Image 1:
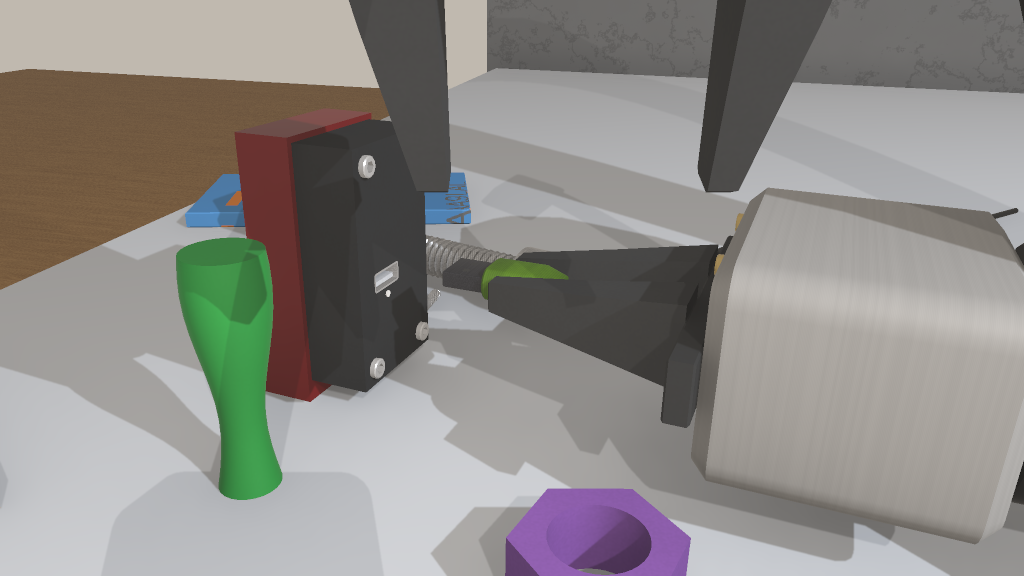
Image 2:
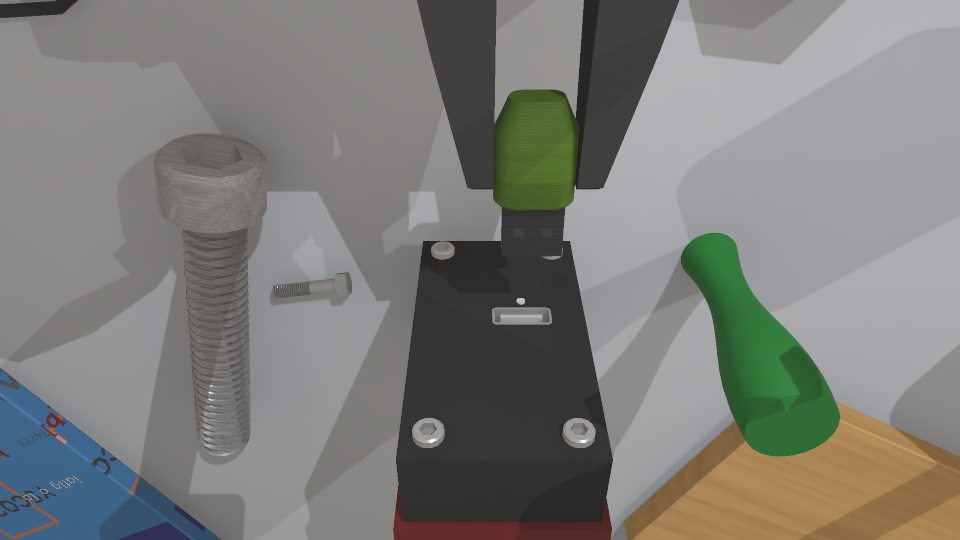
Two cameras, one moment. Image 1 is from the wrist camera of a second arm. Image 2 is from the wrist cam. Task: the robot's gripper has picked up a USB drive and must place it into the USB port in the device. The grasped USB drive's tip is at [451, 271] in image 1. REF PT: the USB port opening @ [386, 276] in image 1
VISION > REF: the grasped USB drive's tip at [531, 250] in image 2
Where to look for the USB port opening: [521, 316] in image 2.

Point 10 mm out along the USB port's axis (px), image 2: [523, 280]
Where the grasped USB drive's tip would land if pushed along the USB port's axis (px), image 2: [526, 331]
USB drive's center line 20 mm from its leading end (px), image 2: [534, 160]
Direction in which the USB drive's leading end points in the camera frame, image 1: [-0.93, -0.15, 0.33]
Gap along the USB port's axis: 21 mm

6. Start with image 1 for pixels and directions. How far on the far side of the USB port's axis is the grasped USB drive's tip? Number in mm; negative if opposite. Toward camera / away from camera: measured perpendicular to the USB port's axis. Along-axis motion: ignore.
-3

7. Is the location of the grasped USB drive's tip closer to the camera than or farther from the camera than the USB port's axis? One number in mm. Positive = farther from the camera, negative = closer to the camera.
-3
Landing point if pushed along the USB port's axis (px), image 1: [384, 260]
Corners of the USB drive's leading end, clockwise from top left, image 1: [442, 271], [460, 257], [460, 272], [442, 286]
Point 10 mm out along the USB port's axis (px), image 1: [417, 282]
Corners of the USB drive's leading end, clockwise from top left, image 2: [501, 244], [559, 244], [561, 256], [501, 257]

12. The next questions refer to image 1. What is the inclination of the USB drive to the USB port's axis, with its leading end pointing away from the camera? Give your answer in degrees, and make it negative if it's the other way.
-0.5
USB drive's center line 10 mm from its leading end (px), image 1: [484, 277]
